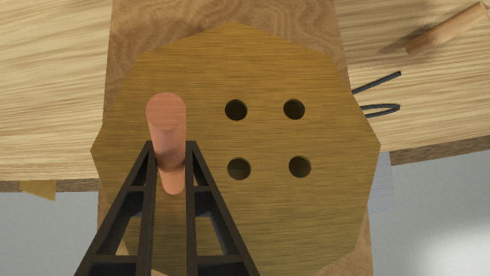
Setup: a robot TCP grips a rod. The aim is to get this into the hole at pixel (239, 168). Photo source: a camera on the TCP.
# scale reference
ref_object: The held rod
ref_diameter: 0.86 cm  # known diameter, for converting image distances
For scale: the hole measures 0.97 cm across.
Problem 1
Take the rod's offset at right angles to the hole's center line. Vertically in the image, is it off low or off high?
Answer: Low

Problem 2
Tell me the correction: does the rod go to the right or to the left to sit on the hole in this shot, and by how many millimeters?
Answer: To the right, 26 millimeters

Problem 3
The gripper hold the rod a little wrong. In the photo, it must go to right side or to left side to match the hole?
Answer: Right side
